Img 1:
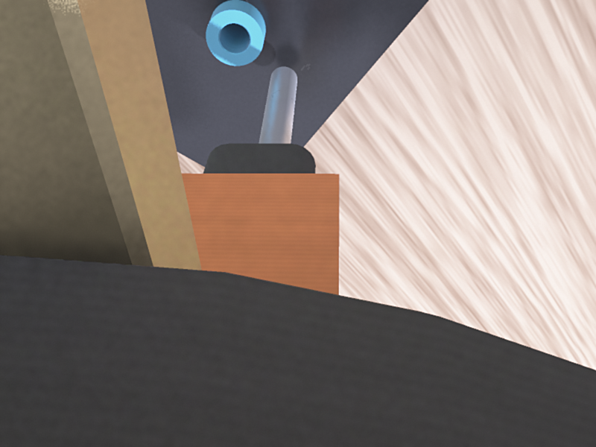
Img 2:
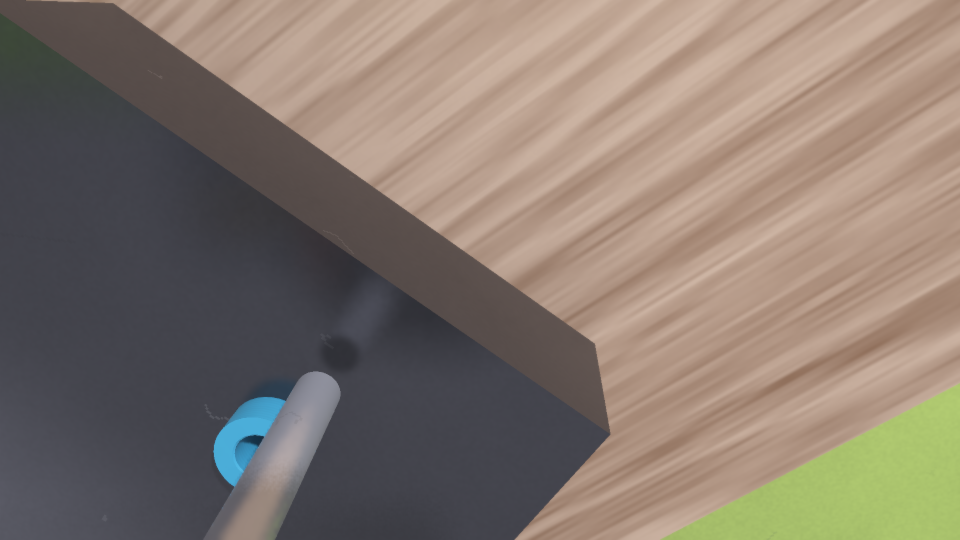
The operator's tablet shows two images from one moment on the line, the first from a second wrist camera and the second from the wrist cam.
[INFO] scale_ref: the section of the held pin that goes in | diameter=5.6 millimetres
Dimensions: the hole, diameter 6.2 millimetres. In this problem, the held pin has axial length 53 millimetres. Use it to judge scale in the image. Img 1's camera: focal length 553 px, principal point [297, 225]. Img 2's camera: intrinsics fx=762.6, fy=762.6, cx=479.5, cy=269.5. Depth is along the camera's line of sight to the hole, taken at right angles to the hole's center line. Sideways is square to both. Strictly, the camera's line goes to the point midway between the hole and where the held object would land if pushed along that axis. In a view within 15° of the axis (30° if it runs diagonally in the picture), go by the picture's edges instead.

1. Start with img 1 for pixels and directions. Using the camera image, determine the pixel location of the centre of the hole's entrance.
[234, 38]

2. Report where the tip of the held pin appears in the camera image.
[284, 79]

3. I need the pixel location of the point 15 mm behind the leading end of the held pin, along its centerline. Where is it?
[278, 117]

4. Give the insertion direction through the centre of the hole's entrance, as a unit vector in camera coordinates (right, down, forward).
[0.04, -0.66, 0.75]

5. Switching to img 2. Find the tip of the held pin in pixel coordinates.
[317, 392]

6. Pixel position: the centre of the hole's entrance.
[257, 457]

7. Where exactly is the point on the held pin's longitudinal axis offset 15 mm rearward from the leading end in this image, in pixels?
[281, 461]

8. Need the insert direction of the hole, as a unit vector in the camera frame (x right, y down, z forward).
[0.07, -0.31, 0.95]

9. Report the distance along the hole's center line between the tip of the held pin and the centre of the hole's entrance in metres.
0.0002 m

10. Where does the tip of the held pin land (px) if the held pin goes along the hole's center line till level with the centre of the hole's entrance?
[318, 391]

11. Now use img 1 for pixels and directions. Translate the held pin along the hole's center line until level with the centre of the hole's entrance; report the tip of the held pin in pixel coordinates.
[284, 78]

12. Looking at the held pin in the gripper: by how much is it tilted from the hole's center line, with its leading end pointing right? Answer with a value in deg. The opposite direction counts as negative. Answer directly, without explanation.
0

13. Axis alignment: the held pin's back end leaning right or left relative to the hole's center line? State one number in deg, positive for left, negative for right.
0

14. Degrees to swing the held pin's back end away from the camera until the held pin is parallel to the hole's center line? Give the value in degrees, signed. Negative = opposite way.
-1

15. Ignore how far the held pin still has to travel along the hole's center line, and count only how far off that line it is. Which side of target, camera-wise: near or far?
Far.

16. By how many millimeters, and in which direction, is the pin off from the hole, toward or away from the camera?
5.9 mm away from the camera

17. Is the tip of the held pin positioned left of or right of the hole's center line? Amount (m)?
0.0115 m right

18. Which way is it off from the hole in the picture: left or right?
Right

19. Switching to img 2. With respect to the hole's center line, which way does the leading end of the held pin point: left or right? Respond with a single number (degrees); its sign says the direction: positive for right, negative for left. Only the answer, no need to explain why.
-1

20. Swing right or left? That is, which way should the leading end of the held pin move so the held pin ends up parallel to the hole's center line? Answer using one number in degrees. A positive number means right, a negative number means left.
+1

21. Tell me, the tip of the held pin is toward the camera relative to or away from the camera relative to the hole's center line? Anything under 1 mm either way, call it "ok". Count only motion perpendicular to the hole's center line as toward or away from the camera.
Toward

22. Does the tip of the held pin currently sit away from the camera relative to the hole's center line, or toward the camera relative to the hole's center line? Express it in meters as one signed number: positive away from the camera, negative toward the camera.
-0.0127
